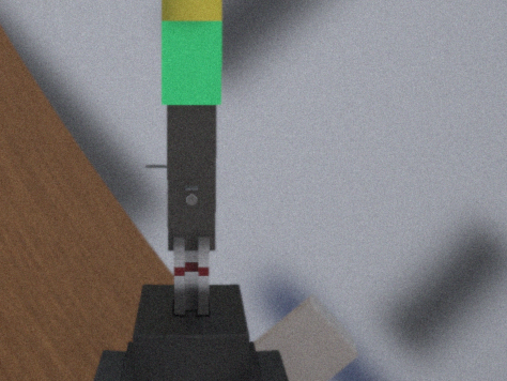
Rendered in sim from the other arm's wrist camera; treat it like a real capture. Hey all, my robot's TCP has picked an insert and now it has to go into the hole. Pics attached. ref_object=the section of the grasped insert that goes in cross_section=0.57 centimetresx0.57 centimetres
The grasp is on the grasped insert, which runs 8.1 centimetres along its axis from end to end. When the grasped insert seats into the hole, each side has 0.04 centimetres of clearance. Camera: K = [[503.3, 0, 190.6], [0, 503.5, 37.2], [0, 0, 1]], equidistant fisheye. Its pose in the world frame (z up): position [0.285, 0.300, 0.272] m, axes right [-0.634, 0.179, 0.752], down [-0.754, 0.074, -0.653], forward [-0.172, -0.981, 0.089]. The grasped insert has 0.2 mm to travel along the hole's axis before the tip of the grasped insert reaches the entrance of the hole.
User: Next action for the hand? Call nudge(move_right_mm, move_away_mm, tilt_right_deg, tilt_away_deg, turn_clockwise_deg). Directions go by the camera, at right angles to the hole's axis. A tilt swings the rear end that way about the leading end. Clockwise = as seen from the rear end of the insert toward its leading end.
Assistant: nudge(-0.1, 0.0, 0, 0, 0)
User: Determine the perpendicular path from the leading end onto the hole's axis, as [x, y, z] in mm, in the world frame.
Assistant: [0.1, 0.0, -0.1]
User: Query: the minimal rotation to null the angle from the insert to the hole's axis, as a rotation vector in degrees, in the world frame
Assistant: [0, 0, 0]
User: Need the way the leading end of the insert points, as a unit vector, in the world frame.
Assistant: [-0.75, 0.08, -0.65]
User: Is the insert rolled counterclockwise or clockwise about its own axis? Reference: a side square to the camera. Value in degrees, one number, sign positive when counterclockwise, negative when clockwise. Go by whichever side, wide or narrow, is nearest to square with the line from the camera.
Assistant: 0.1
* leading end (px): (191, 307)
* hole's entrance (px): (191, 307)
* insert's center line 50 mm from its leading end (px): (191, 15)
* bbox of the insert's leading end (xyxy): [174, 299, 208, 315]
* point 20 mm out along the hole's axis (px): (191, 202)
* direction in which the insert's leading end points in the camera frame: [0.00, 1.00, 0.00]
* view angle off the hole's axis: 59.4°
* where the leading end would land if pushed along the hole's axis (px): (191, 307)
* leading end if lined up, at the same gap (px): (191, 307)
